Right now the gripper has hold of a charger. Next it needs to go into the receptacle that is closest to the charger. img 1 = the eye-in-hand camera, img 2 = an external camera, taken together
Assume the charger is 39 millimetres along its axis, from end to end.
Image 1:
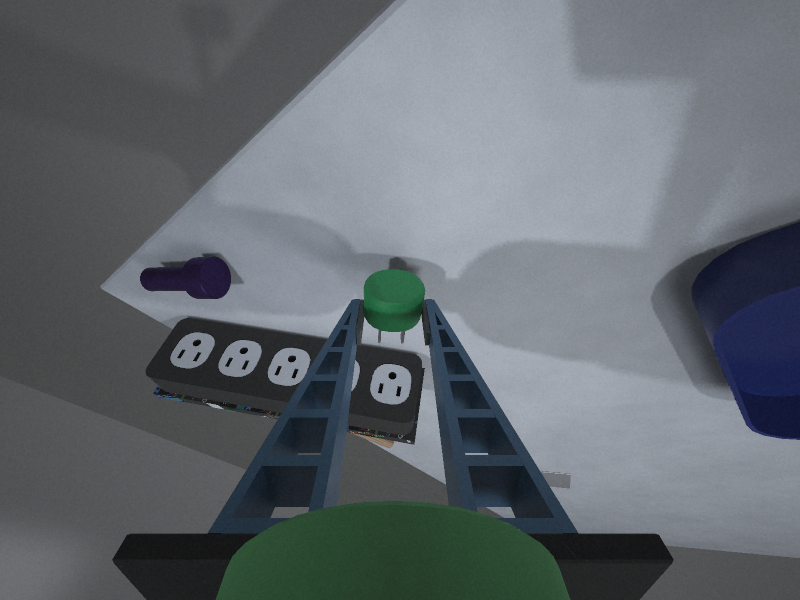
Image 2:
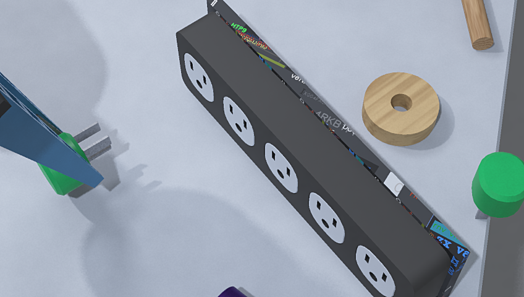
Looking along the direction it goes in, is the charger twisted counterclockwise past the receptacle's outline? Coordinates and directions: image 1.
Yes.

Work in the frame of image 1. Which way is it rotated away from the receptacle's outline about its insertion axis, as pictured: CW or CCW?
CCW

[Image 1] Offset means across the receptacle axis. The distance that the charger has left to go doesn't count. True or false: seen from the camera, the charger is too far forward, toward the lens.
False

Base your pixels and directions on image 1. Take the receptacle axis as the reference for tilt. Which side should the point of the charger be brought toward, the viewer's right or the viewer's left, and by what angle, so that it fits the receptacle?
The viewer's right, 2°
